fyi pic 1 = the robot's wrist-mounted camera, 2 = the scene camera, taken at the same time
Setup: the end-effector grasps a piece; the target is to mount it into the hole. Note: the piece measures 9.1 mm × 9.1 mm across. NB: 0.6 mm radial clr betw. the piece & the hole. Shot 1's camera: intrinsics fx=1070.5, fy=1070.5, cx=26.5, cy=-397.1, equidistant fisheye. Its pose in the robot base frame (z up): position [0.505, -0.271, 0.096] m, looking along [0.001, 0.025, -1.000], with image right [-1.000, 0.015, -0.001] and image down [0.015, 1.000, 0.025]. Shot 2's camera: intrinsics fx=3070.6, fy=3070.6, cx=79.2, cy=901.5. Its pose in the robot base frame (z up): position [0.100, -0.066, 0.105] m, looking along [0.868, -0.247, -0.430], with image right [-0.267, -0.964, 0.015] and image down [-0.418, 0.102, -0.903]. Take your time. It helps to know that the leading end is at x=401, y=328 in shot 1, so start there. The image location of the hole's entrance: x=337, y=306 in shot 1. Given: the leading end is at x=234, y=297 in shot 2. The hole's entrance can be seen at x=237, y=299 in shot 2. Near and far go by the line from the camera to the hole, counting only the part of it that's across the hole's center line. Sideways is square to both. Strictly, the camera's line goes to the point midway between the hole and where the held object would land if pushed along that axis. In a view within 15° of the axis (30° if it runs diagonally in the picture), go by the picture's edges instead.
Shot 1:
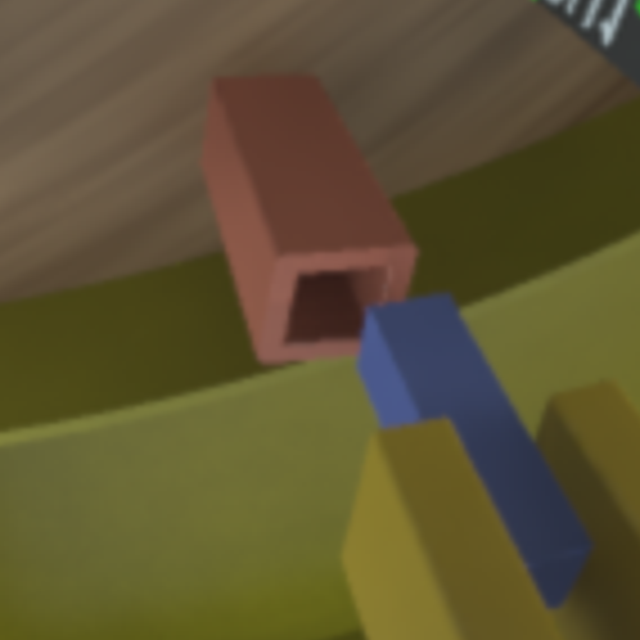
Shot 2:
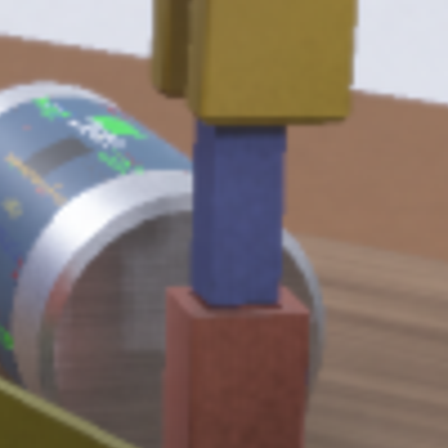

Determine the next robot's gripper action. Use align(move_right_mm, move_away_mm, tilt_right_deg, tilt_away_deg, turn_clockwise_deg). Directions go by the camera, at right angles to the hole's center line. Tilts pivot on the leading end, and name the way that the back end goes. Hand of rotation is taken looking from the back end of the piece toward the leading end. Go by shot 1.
align(-5.3, -5.4, 0, -1, 3)
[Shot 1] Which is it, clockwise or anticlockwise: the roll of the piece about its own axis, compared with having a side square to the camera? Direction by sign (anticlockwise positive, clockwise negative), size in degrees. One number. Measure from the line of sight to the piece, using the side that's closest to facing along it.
-27
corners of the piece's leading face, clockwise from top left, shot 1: x=367, y=303, x=447, y=291, x=433, y=351, x=355, y=364
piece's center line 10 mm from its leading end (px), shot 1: x=429, y=386
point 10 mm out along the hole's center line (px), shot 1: x=360, y=363
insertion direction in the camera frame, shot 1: [0.00, -0.03, 1.00]
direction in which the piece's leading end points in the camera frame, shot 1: [0.00, -0.03, 1.00]
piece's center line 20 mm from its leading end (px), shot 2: x=239, y=138
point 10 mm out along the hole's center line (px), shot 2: x=240, y=223
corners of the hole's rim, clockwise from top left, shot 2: x=189, y=291, x=266, y=288, x=287, y=308, x=208, y=311
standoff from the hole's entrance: 2 mm
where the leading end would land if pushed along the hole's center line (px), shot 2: x=234, y=314
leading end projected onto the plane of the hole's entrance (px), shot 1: x=395, y=316
